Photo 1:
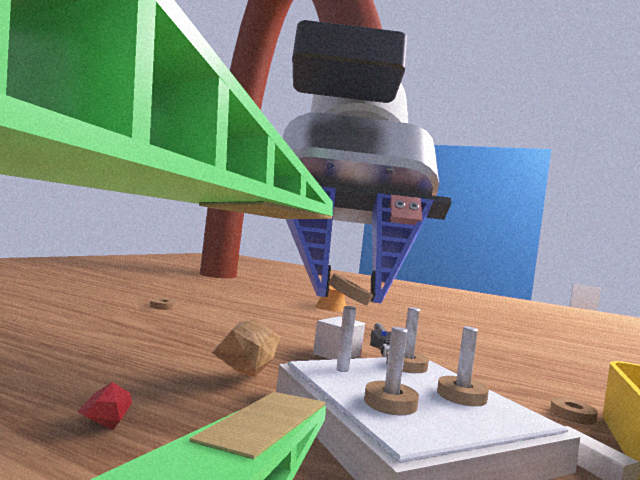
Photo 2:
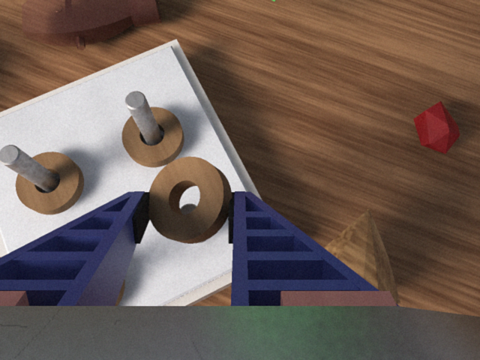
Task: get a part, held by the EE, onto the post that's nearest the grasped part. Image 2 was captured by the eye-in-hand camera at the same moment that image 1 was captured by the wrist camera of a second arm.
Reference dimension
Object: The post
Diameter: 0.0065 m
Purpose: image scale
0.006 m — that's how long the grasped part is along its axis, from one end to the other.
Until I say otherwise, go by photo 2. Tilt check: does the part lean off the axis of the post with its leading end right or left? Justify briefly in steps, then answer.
Leading end at (194, 202)
10 mm back along its center line: (175, 193)
If it were straight, that would be at (190, 192)
The difference has a component of 14.9 px left
At about 4.01 px/mm, that's 14.9 / 4.01 = 3.7 mm
Its rear end leans asin(3.7 / 10) = 22° that way, so its leading end points right
Answer: right
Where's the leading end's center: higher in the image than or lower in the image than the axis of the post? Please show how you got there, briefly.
Leading end at (194, 202), post at (189, 214)
Gap along the axis ≈ 6.5 mm
Pushed straight on, it lands at (196, 208)
Its miss has a component of 6.0 px toward the top of the picture
Scale that way ≈ 3.42 px/mm
Offset = 6.0 / 3.42 = 1.8 mm
Answer: higher
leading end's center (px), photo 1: (347, 294)
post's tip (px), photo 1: (350, 307)
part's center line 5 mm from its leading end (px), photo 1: (352, 285)
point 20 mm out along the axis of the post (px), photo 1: (354, 267)
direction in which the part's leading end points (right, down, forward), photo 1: [-0.48, 0.88, 0.02]
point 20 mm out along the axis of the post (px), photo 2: (179, 195)
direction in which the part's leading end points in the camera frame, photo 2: [0.37, 0.27, 0.89]
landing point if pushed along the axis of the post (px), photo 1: (346, 307)
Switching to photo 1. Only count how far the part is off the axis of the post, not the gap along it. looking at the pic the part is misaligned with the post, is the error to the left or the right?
to the left
